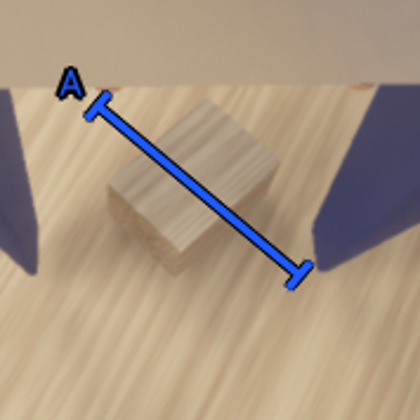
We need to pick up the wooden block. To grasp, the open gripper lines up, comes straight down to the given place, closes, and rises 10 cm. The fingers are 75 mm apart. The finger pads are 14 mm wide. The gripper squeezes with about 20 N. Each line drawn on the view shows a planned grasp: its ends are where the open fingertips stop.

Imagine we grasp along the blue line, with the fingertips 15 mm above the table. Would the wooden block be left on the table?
No
